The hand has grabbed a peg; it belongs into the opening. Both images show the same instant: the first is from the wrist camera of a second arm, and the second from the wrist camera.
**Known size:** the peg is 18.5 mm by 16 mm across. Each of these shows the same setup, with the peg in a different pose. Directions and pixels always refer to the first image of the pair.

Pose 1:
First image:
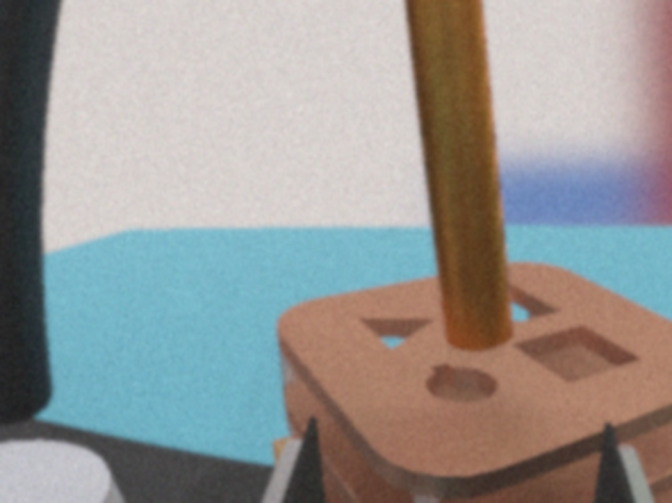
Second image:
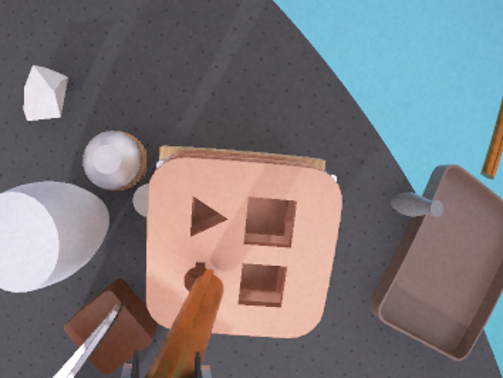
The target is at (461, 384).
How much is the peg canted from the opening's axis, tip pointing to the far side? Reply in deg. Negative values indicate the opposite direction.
2

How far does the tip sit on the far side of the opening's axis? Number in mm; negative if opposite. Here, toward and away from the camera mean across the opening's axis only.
3.6

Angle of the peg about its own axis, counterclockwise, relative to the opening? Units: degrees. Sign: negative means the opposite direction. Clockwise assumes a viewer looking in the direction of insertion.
0
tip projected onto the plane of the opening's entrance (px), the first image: (478, 377)

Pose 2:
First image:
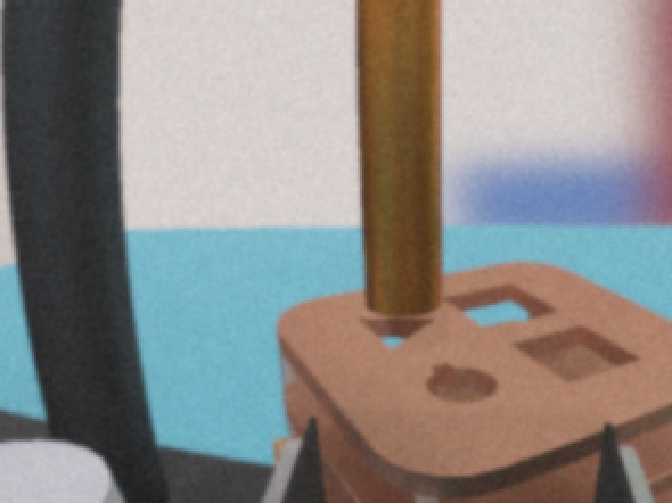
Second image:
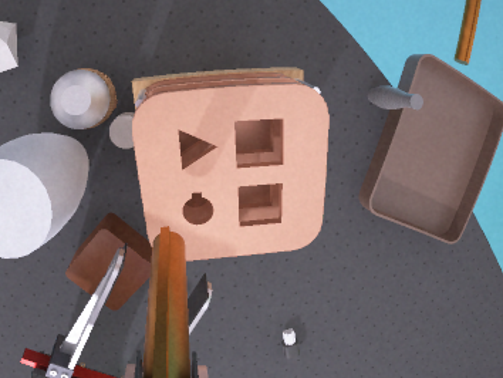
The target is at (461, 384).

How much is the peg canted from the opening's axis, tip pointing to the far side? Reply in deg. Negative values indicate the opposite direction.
1

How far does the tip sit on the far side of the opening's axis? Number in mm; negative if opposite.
-11.7

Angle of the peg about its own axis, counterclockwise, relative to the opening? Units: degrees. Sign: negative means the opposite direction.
4
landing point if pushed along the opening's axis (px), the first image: (406, 410)

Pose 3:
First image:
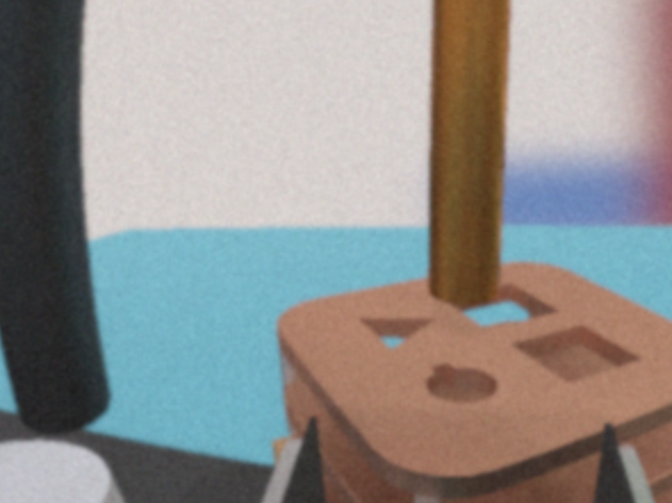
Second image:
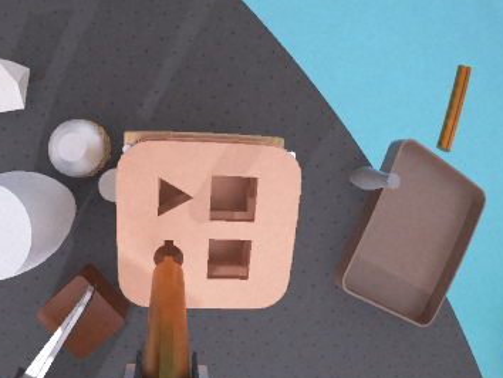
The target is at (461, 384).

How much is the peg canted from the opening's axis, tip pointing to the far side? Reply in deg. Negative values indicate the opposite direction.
0

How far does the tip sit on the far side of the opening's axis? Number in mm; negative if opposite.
0.0

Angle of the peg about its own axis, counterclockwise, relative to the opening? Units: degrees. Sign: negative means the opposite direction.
0
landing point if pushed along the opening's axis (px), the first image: (461, 384)

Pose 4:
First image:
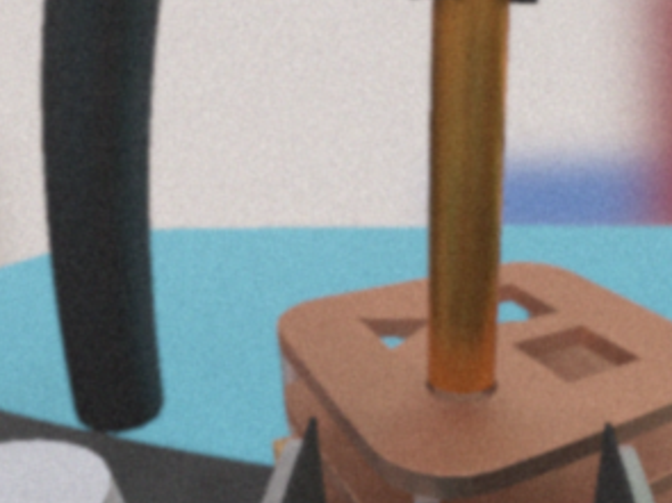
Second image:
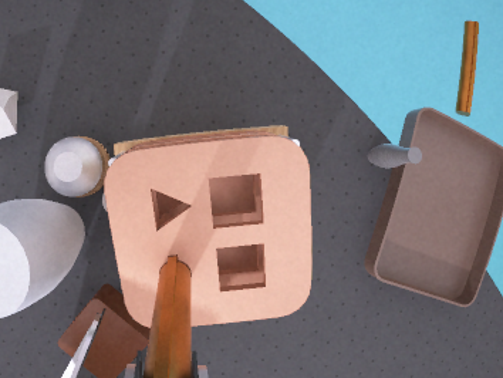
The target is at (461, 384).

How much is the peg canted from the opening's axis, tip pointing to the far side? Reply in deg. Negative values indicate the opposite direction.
0

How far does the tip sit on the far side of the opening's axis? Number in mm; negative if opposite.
0.2

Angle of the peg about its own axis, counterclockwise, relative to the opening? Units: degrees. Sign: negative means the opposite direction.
0
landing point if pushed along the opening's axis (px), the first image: (461, 383)
